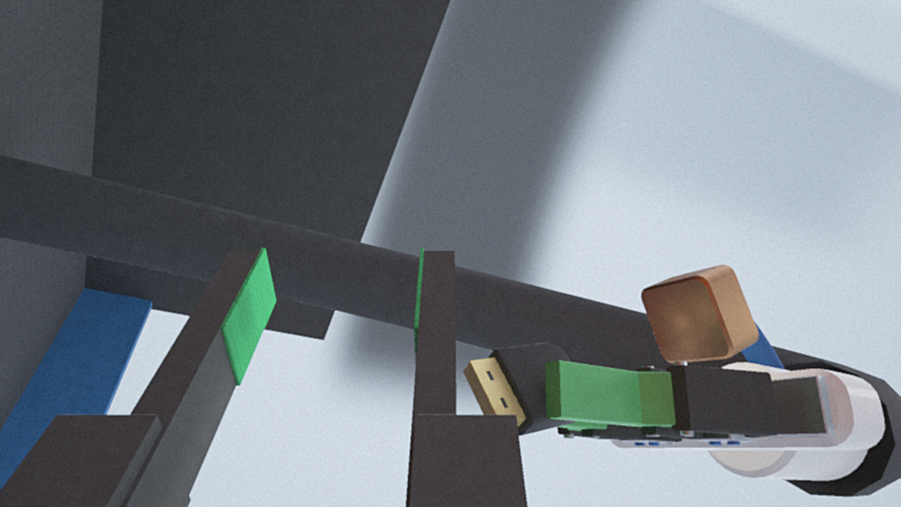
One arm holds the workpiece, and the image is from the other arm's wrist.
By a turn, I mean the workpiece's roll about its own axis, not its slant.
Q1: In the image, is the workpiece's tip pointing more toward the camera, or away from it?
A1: Toward
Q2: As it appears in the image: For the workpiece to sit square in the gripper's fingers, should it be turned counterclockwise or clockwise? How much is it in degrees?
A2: 28° clockwise
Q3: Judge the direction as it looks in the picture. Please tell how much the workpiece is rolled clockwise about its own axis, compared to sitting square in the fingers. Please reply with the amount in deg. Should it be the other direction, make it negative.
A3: -28
